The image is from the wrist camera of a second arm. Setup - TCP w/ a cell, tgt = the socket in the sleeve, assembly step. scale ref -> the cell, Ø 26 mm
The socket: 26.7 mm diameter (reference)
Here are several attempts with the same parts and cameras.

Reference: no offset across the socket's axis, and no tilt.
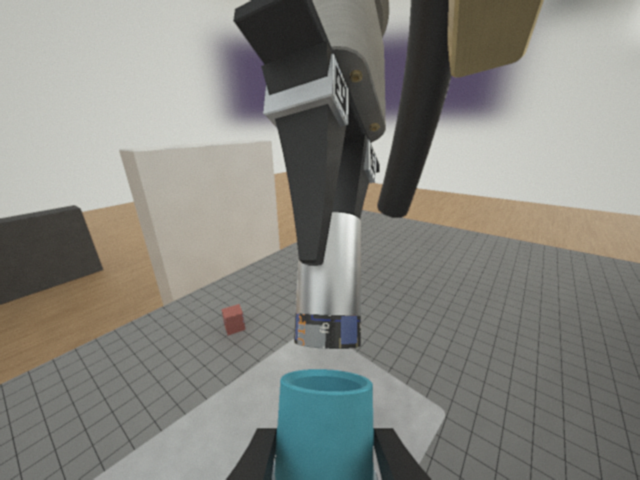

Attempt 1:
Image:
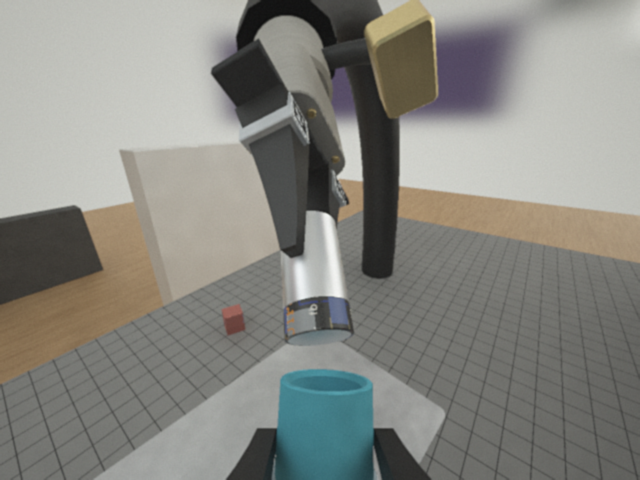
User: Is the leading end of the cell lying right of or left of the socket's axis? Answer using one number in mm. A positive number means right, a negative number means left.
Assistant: -2.8
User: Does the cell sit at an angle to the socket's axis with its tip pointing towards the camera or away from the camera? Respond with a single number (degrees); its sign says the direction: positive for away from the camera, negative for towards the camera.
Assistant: -18
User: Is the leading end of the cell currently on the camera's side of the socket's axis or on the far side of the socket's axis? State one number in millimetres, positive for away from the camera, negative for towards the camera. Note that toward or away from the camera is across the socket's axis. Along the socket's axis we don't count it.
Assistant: -6.2

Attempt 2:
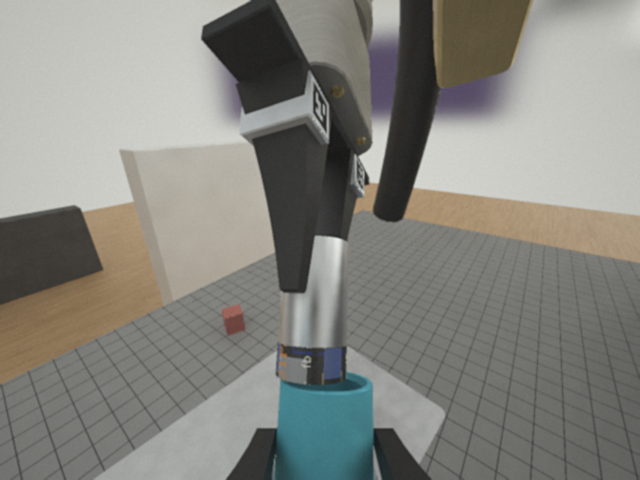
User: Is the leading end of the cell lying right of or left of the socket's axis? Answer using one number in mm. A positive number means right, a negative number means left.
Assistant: -5.8
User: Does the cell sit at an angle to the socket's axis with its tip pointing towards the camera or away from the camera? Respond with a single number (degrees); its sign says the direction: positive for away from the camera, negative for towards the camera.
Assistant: 0
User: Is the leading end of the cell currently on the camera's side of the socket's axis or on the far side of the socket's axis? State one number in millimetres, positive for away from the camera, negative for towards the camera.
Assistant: -3.7

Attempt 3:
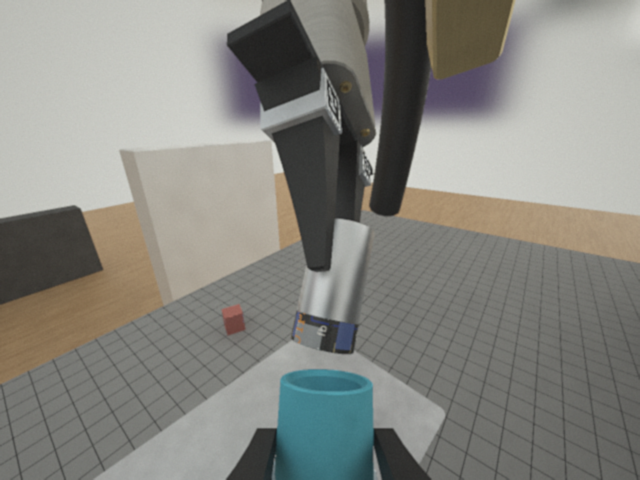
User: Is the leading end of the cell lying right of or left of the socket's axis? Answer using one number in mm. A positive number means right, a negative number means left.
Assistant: -2.1
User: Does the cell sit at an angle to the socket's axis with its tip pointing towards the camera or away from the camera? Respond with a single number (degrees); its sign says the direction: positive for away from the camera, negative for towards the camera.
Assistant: 1
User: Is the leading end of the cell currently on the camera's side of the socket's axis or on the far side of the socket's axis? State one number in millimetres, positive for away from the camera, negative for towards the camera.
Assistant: 4.2

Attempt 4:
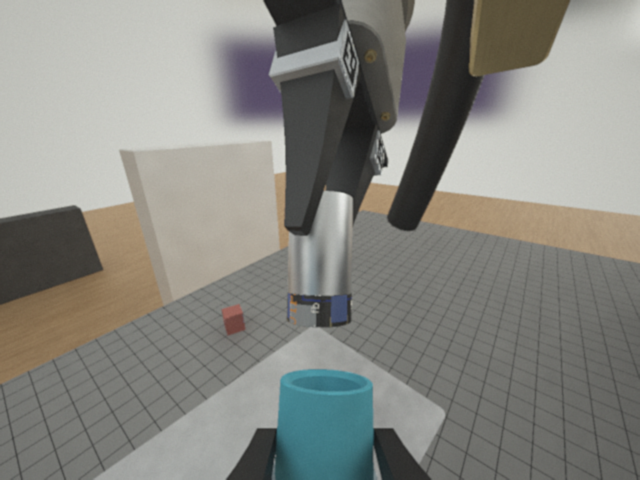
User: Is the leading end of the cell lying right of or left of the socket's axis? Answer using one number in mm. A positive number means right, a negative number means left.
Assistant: -3.5
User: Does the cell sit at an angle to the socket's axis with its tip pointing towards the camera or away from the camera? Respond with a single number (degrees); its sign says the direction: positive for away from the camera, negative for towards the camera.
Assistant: 9
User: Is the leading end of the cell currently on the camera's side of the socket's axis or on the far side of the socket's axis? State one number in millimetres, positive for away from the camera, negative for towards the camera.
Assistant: 1.5

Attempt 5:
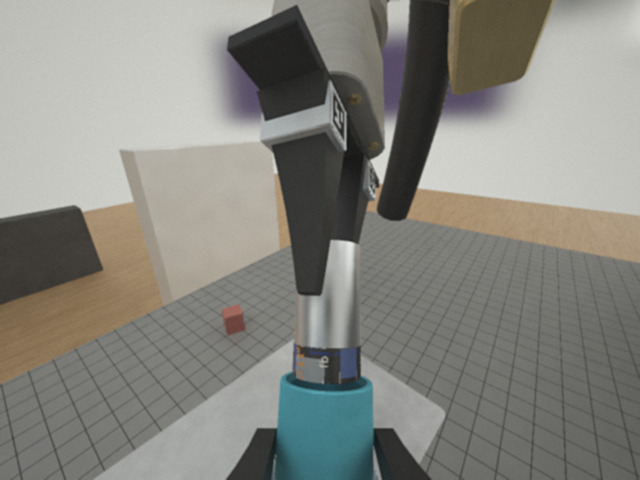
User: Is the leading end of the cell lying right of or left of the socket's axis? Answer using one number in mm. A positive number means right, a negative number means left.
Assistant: 0.0
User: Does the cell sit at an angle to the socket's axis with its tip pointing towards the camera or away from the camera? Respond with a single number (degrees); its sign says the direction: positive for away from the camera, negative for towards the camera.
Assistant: 0
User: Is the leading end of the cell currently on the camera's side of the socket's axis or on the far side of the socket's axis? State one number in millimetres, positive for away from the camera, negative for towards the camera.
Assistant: 0.1

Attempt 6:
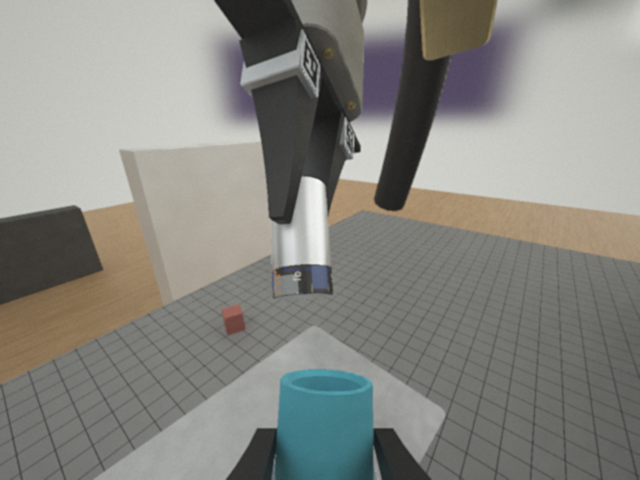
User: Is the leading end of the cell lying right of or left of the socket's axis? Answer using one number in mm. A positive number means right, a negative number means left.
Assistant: -10.3
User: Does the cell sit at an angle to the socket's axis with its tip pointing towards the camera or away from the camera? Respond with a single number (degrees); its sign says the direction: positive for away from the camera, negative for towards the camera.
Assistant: -3
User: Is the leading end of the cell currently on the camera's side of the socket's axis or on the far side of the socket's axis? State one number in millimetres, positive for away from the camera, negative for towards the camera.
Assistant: 5.2

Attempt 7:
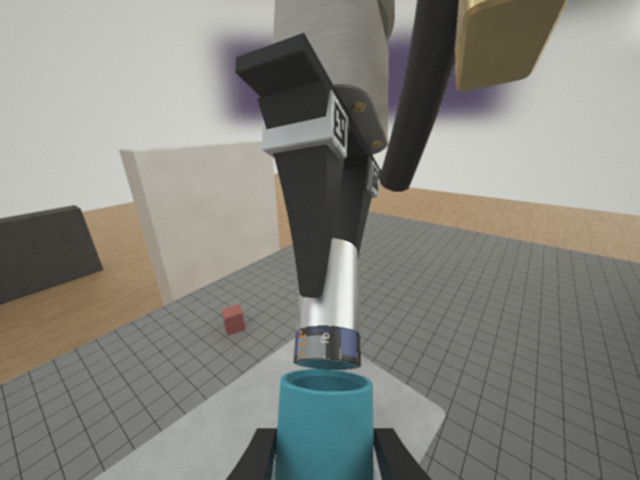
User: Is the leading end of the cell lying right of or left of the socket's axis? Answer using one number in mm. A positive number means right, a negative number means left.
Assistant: 0.2
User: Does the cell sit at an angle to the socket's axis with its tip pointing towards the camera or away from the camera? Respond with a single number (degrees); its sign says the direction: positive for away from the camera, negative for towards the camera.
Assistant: -19
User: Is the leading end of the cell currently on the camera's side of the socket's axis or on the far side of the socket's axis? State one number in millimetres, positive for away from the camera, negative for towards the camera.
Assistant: -0.1
